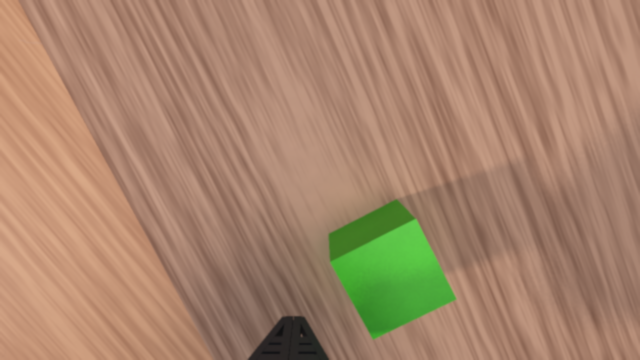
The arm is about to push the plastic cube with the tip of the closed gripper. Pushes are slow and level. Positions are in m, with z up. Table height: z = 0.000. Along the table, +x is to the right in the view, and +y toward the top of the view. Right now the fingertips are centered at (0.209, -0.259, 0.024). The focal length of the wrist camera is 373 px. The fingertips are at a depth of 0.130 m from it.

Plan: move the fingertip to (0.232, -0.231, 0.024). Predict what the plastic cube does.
It slides, and turns clockwise by about 35° (seen from above).

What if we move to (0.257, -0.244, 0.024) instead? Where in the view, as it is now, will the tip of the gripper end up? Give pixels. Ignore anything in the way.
(434, 278)
